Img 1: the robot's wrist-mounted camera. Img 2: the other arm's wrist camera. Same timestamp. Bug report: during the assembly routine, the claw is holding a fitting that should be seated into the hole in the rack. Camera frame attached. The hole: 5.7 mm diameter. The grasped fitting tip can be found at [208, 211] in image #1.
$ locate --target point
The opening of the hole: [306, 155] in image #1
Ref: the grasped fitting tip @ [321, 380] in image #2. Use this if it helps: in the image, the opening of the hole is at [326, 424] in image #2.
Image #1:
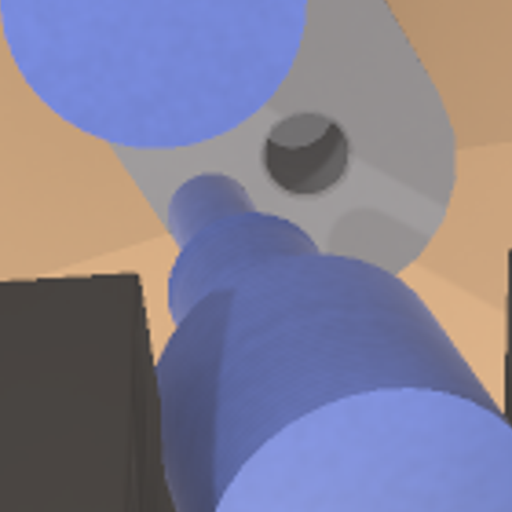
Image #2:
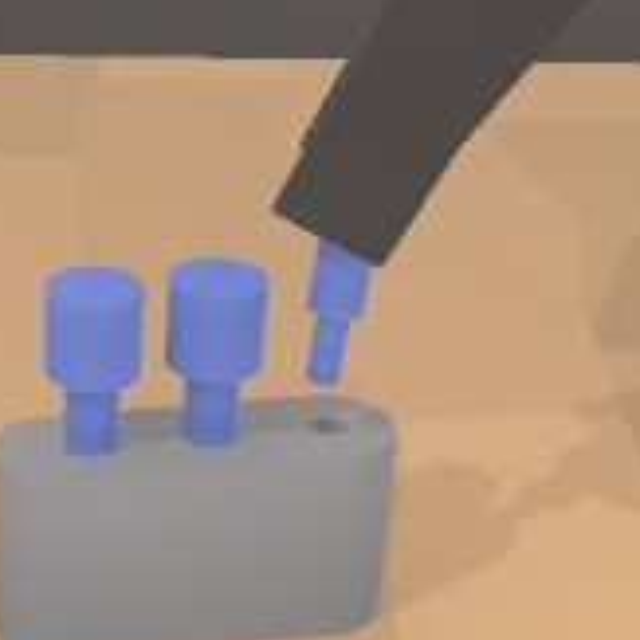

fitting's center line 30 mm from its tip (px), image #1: [330, 451]
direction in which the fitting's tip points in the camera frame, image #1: [-0.30, -0.37, 0.88]
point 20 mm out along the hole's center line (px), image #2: [336, 311]
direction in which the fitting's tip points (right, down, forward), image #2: [-0.10, 0.93, 0.34]
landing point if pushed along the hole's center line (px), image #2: [316, 445]
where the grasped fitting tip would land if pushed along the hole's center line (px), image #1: [203, 156]

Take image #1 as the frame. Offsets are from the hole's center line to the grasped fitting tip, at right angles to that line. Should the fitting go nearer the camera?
No

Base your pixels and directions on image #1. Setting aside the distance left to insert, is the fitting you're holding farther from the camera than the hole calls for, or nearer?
Nearer

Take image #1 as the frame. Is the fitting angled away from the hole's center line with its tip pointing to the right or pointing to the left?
left

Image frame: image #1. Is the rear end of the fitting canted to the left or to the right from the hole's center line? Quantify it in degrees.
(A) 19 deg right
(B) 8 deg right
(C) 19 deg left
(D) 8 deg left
B

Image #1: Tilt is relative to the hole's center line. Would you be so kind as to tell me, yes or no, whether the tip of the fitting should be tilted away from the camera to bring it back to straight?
Yes

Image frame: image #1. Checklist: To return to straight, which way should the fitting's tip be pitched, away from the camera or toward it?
The tip should be pitched 5° away from the camera.

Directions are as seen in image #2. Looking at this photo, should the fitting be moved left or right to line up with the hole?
It should be moved right.

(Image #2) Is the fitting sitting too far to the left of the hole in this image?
Yes
